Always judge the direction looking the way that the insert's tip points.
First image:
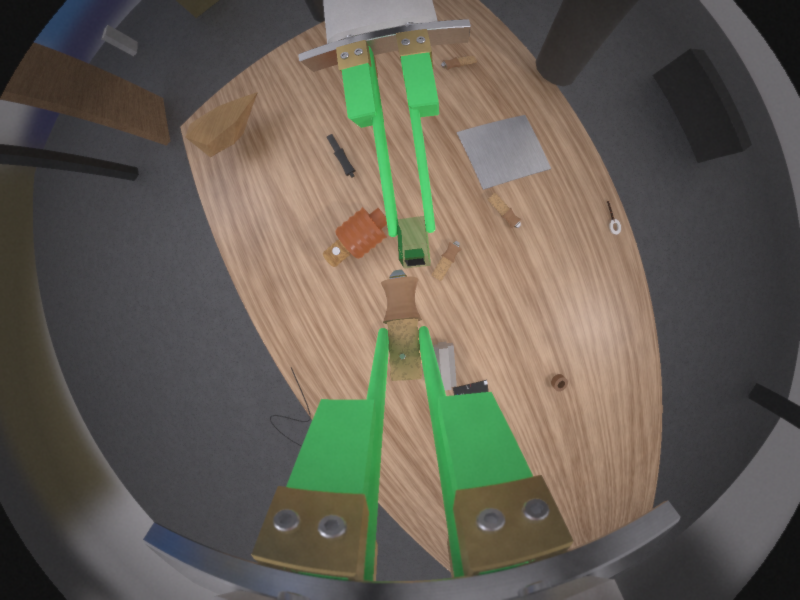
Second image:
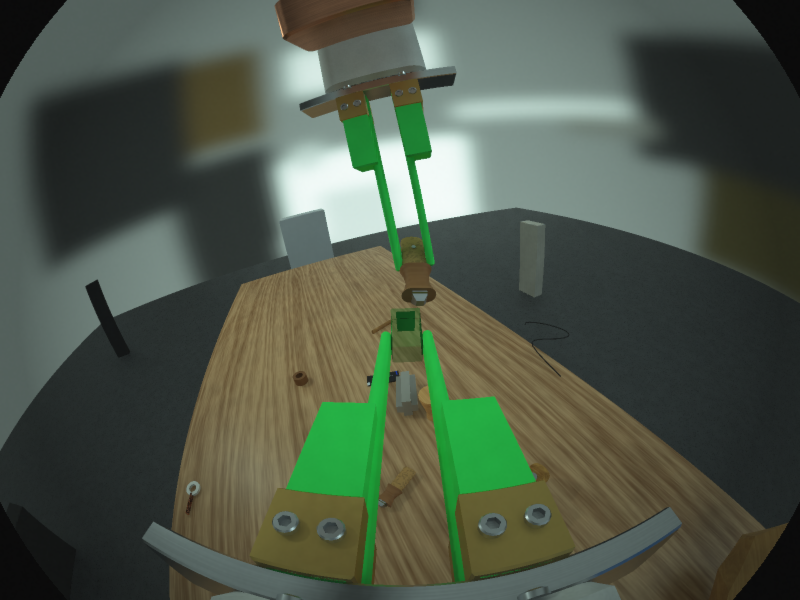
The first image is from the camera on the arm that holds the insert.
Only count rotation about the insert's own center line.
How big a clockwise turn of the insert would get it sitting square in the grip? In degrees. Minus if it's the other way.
15.1
